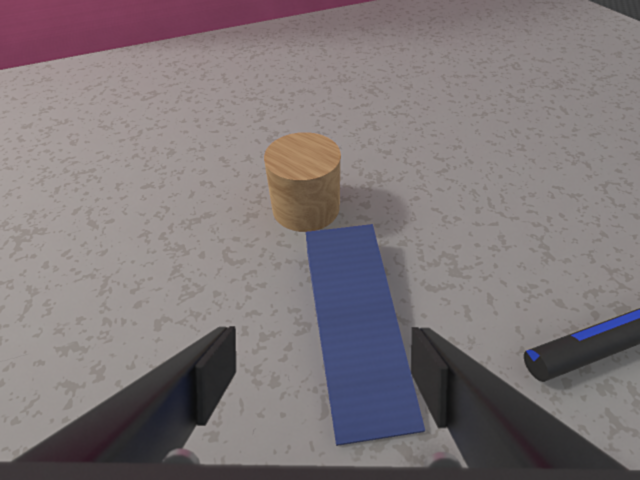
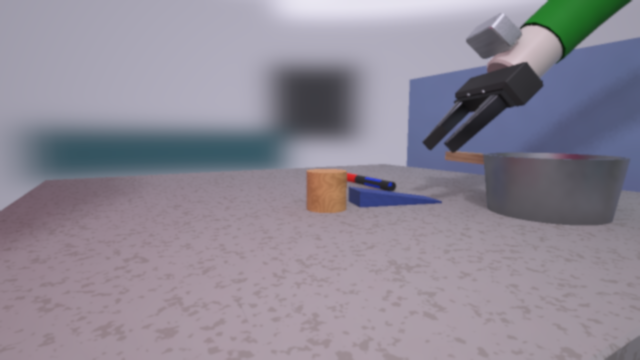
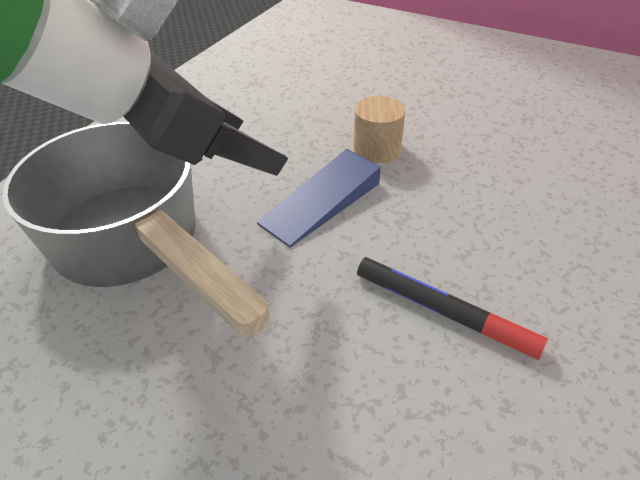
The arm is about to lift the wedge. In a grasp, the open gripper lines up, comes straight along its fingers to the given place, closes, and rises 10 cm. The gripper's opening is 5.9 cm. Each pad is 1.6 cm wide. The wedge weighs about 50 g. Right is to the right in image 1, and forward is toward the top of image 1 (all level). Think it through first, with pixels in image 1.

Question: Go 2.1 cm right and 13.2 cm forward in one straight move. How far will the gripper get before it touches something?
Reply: Path of the gripper's tip: [323, 349] to [360, 124]
Height above the table: 7.3 cm to 7.3 cm
Nothing is in the way.
Answer: All the way
